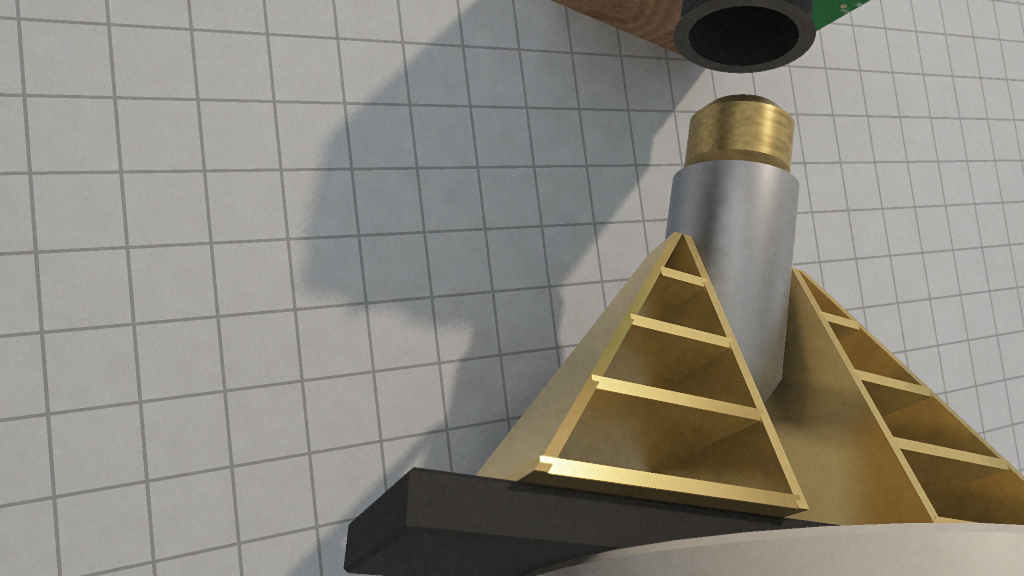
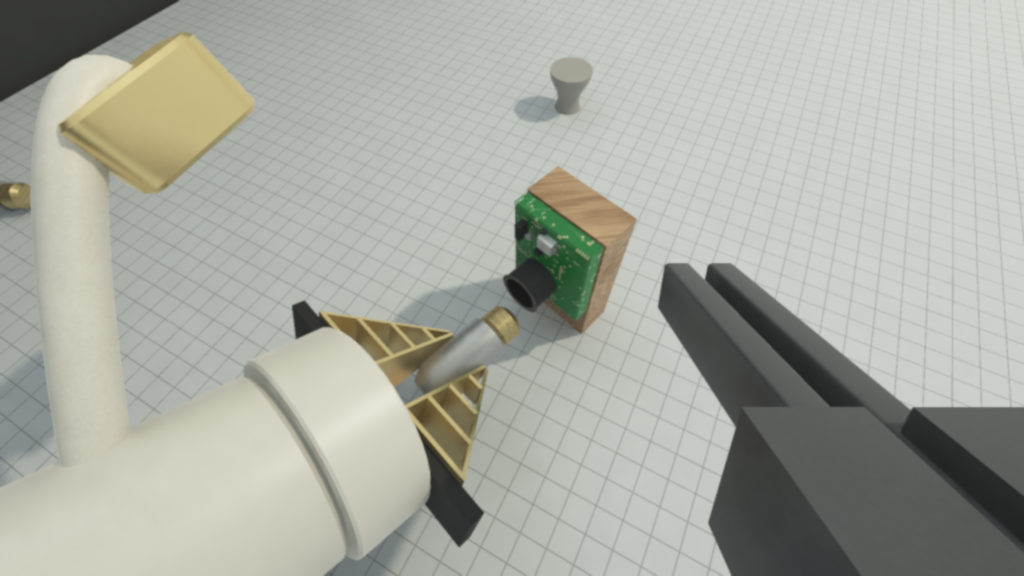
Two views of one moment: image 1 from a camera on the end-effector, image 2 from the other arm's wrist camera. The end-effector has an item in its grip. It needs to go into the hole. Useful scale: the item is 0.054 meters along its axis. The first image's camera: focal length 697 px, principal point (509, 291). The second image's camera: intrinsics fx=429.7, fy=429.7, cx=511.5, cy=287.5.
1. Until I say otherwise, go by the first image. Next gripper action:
Shift the item 1.4 mm to the left and 5.7 mm nearer to the camera. Then slide it straight in.
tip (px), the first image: (742, 111)
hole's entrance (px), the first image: (742, 37)
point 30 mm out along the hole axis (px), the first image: (724, 199)
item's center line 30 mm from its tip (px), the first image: (724, 272)
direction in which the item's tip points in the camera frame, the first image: [0.17, -0.97, 0.19]
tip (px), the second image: (510, 316)
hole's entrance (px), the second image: (519, 293)
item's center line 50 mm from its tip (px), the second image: (430, 386)
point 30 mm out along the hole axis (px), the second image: (474, 332)
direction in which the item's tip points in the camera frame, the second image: [0.72, -0.60, 0.35]
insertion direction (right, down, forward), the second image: [0.71, -0.61, 0.35]
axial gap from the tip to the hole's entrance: 11.1 mm
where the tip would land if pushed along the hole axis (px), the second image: (526, 302)
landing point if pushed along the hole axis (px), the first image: (748, 55)

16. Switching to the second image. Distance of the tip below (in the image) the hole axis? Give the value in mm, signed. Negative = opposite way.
+5.6

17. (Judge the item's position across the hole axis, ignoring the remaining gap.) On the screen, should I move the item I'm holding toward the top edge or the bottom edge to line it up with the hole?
top
